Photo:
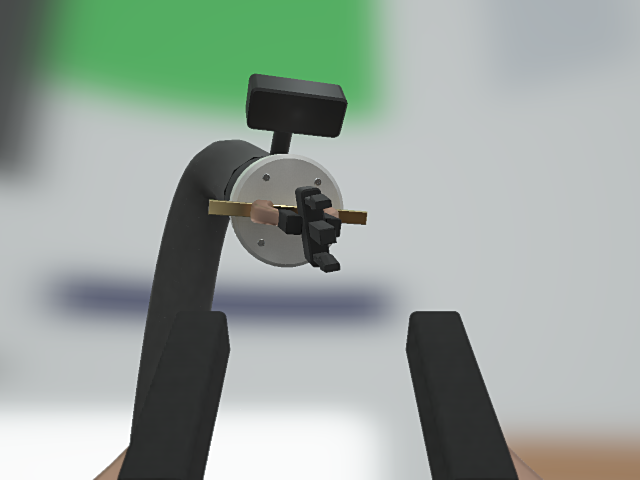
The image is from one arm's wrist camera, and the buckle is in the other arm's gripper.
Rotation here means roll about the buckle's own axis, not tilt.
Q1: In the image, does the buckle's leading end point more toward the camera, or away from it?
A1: Toward
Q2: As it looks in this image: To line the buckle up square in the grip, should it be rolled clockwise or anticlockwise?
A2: Clockwise
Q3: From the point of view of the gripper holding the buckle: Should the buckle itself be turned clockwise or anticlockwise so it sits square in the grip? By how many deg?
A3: Anticlockwise, 14°
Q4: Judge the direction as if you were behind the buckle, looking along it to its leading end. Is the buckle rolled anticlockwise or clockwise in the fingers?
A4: Clockwise
